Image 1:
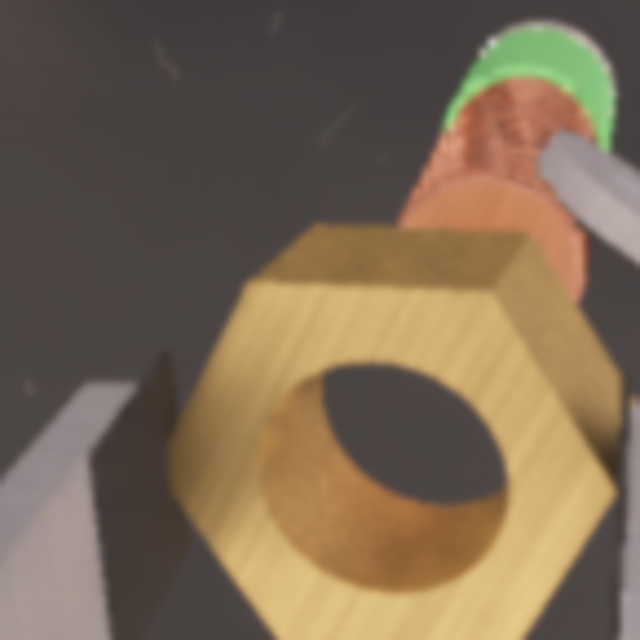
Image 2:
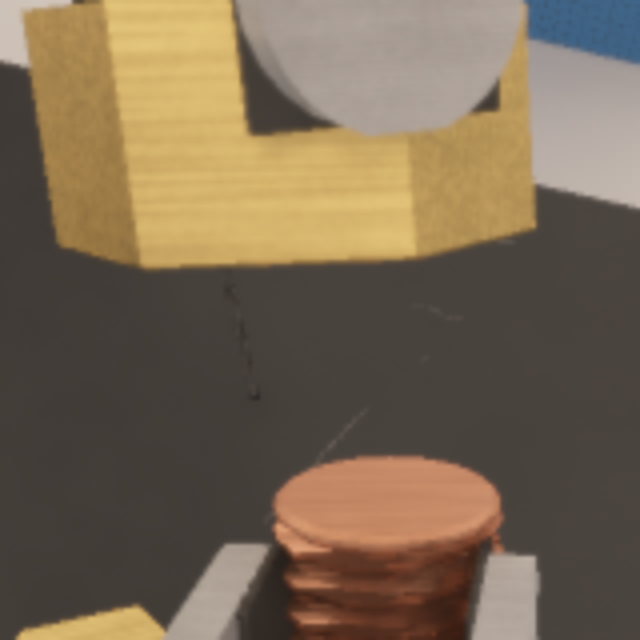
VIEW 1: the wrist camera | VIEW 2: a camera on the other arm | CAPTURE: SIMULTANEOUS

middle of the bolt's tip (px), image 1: (486, 271)
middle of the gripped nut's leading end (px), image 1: (433, 402)
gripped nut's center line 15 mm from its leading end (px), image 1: (397, 458)
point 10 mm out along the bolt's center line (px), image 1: (478, 297)
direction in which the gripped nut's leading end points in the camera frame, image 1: [0.10, -0.40, 0.91]
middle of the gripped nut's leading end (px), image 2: (301, 238)
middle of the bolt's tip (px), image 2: (388, 493)
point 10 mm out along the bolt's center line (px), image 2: (385, 401)
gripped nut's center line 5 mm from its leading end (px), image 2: (295, 183)
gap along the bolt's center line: 26.2 mm
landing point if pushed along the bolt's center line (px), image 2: (315, 494)
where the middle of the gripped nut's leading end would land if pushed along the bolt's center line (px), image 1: (460, 323)

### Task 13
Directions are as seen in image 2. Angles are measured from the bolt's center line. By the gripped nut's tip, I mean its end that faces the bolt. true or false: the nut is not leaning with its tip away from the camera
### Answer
true

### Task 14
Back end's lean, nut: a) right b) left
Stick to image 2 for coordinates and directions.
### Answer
b

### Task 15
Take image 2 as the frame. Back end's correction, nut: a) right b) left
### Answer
a

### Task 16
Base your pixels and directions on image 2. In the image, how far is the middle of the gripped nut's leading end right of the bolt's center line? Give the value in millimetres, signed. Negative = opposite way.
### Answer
-7.4

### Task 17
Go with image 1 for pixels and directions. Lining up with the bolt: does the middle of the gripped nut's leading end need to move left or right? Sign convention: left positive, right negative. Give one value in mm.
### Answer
-1.1
